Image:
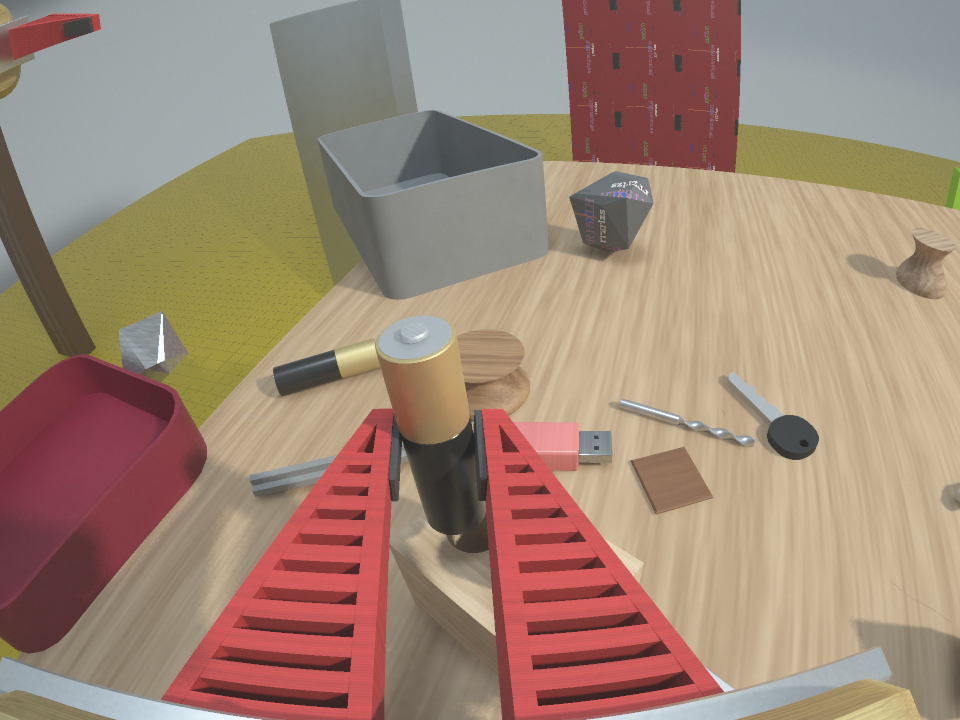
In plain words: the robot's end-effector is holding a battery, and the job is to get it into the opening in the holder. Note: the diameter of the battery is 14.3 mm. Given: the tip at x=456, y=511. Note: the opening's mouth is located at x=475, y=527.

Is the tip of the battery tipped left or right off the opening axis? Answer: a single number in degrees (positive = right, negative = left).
0

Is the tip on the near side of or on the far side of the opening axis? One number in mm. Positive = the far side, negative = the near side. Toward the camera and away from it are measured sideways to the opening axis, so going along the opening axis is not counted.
-3

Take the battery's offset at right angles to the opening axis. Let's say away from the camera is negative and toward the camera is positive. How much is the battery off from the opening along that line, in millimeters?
+3 mm

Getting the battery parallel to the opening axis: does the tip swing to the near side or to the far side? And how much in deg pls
0 degrees

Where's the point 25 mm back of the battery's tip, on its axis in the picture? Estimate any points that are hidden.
x=438, y=437

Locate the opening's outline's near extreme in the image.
x=481, y=552

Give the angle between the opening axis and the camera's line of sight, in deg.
35

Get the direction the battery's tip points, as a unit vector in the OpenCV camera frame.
[0.11, 0.79, 0.60]

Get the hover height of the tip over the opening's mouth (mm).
13

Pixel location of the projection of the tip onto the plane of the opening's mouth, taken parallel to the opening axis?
x=463, y=541
